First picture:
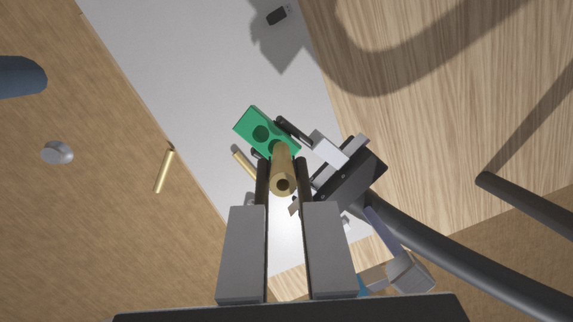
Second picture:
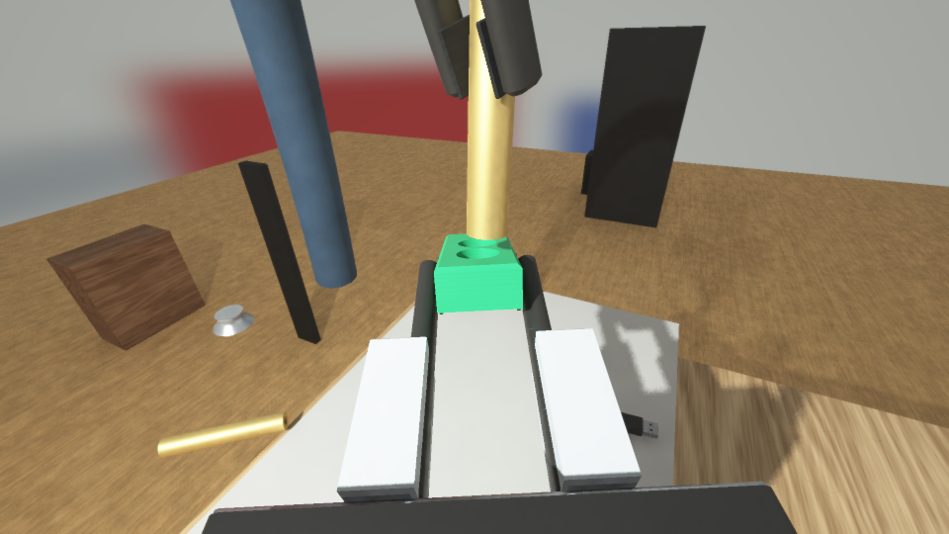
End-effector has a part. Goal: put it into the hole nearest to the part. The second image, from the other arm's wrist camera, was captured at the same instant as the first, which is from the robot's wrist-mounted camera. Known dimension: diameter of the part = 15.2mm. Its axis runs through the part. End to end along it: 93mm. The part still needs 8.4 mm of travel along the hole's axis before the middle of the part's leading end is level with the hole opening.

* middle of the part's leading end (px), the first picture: (281, 149)
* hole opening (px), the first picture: (276, 147)
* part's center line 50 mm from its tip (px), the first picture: (281, 163)
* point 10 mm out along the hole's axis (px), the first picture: (274, 149)
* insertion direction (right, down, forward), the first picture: [0.09, -0.24, 0.97]
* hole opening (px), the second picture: (477, 253)
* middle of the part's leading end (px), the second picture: (486, 233)
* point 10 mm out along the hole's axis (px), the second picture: (476, 227)
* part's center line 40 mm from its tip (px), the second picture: (490, 118)
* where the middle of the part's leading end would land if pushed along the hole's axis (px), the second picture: (487, 255)
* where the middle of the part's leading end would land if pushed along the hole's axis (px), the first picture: (282, 147)

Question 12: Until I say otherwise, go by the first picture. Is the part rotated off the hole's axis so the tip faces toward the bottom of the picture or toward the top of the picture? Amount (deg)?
up, 1 deg

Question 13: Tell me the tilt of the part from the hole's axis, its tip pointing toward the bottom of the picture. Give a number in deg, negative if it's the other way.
-1

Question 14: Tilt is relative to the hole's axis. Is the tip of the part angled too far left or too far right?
Too far left

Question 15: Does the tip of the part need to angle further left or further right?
Further right
